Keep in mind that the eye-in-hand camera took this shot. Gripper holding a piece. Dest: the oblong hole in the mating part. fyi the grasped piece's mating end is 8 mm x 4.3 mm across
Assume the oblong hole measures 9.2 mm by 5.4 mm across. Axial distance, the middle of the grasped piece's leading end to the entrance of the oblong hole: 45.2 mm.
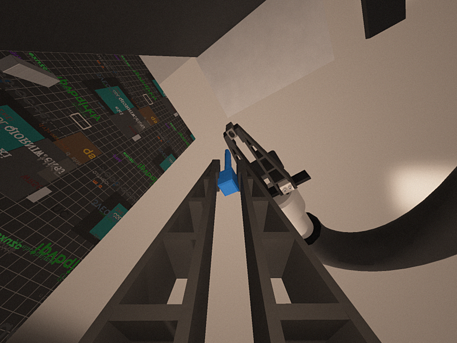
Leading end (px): (227, 152)
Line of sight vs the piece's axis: 25 deg
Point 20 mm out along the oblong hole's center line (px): (232, 140)
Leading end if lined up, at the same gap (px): (232, 149)
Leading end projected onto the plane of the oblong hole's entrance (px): (227, 136)

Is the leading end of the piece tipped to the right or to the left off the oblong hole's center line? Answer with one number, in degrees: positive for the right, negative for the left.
0

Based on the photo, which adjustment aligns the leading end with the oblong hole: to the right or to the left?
Right

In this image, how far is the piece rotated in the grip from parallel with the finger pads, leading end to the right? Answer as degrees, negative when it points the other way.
0

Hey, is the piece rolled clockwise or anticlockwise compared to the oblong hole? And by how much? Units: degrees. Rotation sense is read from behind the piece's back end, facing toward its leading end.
Hard to tell from this view: somewhere between 16 deg clockwise and 21 deg anticlockwise. I'd look again from closer, or from another side.

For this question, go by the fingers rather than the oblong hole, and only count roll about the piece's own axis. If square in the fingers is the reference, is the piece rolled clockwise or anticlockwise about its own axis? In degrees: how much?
Can't tell exactly from this view: somewhere between 9 deg anticlockwise and 46 deg anticlockwise. A closer look or another angle would help.
